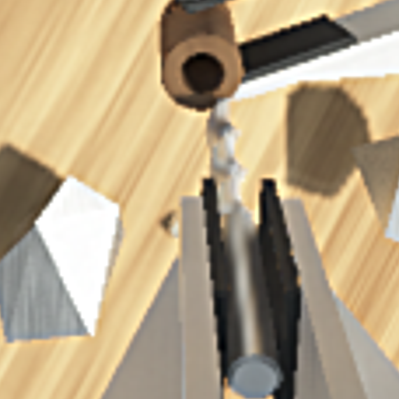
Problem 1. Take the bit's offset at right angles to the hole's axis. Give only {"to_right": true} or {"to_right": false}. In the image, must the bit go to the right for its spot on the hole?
{"to_right": false}
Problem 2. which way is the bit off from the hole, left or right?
right
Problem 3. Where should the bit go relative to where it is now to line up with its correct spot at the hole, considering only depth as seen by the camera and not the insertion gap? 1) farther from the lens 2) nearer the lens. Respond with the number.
2
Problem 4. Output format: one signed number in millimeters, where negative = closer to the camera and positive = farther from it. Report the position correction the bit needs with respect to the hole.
-6.1
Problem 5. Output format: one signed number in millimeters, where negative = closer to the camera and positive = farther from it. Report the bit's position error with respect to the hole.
6.1
